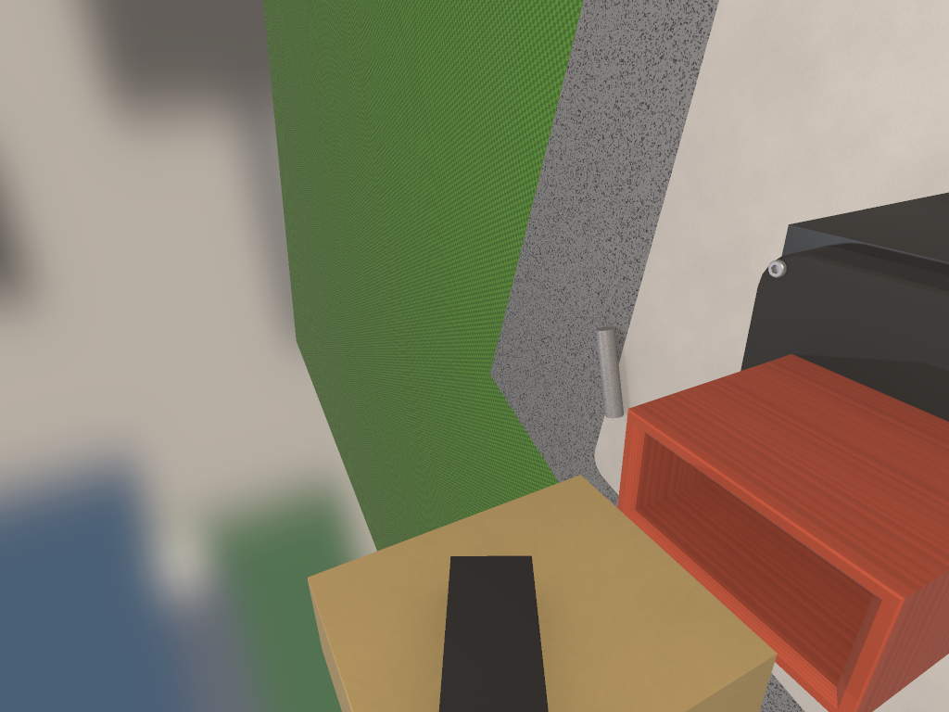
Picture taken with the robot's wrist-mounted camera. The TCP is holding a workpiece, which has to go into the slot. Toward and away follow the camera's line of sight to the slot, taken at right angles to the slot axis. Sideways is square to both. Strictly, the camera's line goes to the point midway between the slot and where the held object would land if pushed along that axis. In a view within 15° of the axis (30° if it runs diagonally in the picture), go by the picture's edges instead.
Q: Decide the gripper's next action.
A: It's lined up and straight, so slide it straight in.

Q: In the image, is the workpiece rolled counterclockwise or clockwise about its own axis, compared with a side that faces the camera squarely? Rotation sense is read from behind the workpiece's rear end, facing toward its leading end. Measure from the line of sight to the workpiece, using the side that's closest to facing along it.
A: Counterclockwise
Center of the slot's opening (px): (720, 546)
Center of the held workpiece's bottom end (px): (655, 584)
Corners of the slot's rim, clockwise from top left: (638, 434), (865, 599), (829, 692), (628, 512)
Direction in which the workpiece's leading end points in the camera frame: [0.89, -0.22, 0.40]
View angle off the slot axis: 51.7°
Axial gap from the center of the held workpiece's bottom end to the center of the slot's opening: 17.9 mm
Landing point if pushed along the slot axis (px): (725, 550)
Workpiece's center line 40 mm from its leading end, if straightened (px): (460, 682)
